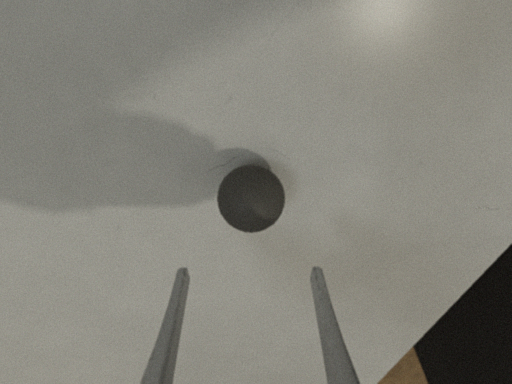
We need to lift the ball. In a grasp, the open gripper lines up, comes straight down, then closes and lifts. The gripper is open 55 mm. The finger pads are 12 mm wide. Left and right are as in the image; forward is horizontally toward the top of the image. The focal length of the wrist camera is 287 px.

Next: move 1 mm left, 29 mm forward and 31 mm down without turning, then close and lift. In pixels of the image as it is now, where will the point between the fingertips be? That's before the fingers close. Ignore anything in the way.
(247, 178)

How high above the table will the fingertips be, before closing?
21 mm

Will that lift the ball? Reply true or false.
false
